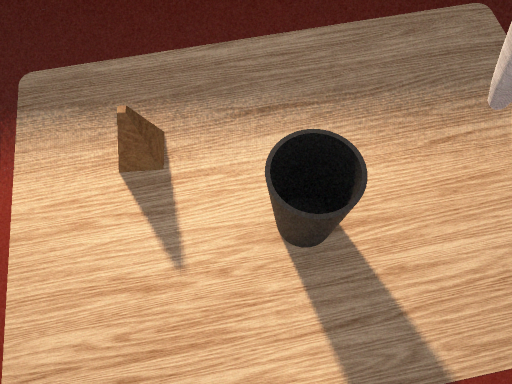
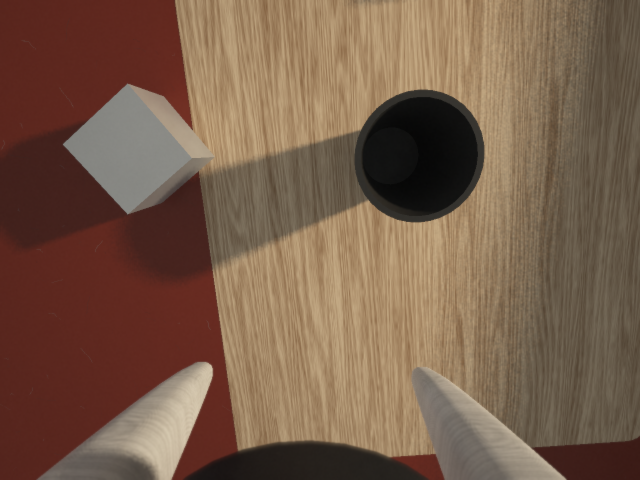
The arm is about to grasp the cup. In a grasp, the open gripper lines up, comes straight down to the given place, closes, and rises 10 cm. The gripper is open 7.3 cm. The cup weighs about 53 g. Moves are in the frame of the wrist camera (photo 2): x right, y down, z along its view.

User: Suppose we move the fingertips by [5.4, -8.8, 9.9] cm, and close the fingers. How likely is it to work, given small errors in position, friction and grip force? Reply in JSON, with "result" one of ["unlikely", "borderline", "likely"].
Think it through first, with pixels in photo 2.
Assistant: Open fingertips: [343, 175] and [460, 178]
Their height above the table: 4.9 cm
Way in: clear.
The fingers overlap it by 3.8 cm from their tips.
Width at the pads: 6.5 cm
Once gripped, the pads press on it about 10° from head-on.
Weight: about 53 g
Center of mass: [401, 157], 1.2 cm horizontally from the middle of where it's gripped
The pads can hold that.
Answer: {"result": "likely"}
